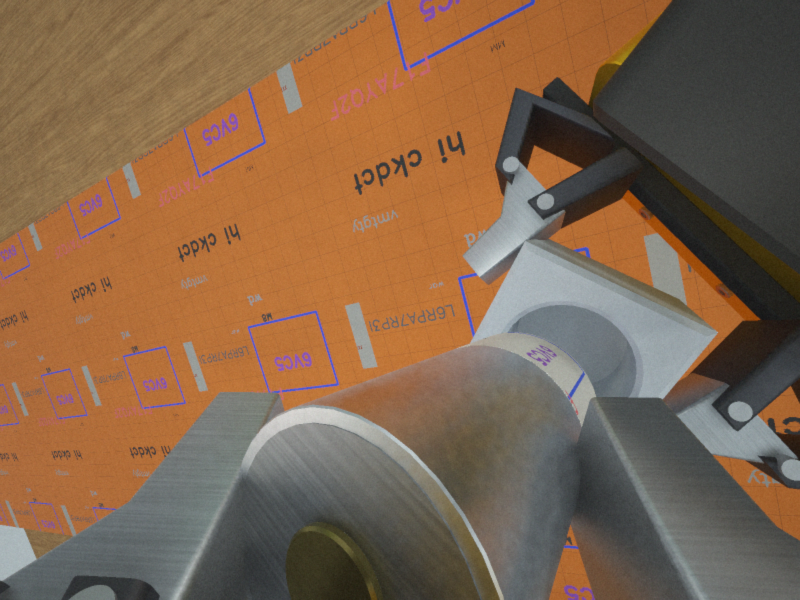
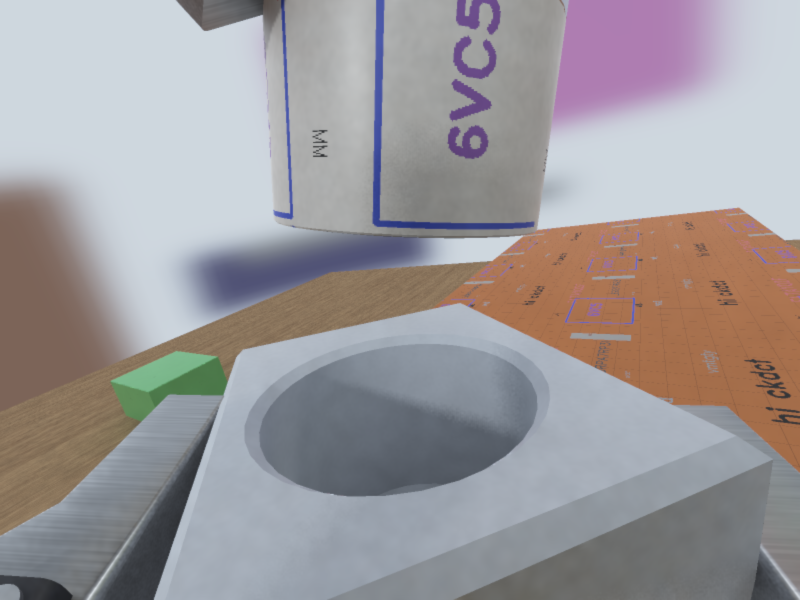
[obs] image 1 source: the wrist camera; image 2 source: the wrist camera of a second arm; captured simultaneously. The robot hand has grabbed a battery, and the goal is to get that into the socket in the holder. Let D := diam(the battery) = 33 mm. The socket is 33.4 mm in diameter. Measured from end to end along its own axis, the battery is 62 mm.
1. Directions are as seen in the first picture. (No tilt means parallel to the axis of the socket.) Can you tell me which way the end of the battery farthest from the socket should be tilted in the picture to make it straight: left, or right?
Right

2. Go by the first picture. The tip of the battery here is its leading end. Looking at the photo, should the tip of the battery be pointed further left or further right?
It should be pointed further left.

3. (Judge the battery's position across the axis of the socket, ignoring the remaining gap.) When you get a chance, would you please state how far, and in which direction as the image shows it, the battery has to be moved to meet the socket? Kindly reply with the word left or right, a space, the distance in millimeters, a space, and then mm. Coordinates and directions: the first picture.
right 7.1 mm

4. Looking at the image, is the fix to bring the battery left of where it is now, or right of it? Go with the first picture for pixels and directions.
The fix is to bring it right.

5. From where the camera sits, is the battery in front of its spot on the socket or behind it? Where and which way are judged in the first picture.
behind

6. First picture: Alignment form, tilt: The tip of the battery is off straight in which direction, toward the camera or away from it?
The tip is off straight by 6° away from the camera.

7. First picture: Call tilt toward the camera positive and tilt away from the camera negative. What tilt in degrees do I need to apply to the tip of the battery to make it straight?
+6°

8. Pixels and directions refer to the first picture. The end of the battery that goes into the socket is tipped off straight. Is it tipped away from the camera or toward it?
away
